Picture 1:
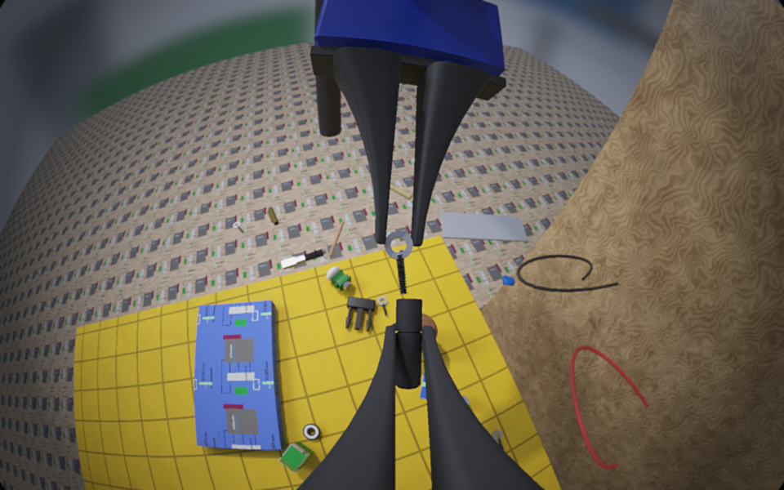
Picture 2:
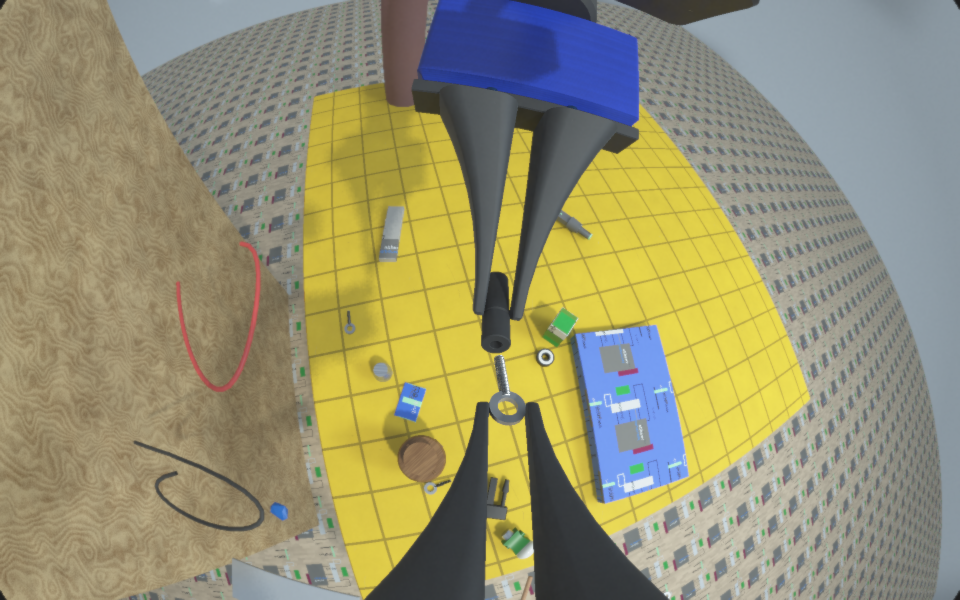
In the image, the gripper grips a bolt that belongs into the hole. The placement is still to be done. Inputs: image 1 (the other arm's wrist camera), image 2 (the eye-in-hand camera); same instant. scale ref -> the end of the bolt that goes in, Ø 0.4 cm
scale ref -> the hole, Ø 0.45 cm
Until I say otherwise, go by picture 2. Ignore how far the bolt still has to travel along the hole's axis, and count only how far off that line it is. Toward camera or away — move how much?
4.9 mm toward the camera.

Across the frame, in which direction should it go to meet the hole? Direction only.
left

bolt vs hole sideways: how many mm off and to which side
1.1 mm, right

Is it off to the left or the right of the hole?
right

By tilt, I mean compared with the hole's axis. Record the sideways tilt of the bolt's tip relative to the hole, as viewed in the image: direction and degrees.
Left, 7°

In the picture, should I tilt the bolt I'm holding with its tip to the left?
No

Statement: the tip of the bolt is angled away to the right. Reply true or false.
false
